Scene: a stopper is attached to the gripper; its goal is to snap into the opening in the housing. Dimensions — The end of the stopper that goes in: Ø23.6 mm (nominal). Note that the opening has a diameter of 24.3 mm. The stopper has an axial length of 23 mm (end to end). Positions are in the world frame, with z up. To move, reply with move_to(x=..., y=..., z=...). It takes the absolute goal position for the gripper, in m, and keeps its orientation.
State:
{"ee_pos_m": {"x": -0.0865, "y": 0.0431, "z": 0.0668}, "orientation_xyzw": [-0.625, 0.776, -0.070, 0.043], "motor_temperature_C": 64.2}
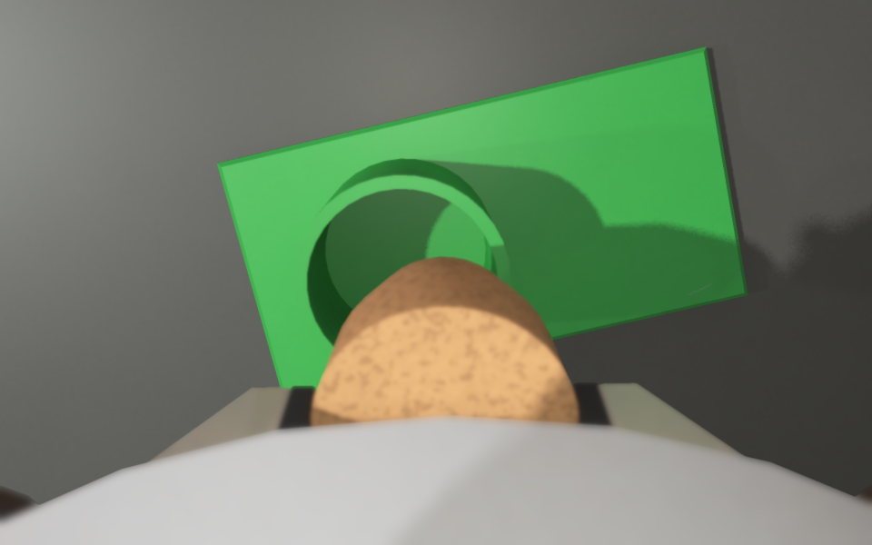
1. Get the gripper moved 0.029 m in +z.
move_to(x=-0.0865, y=0.0431, z=0.0958)
